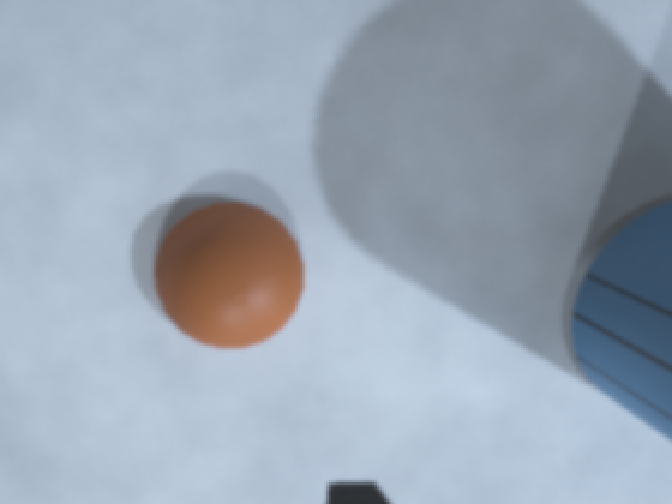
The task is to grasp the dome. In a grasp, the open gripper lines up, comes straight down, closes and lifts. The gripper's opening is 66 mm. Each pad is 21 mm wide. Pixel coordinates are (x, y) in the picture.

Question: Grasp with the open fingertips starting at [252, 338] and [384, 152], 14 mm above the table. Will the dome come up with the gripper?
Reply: No.
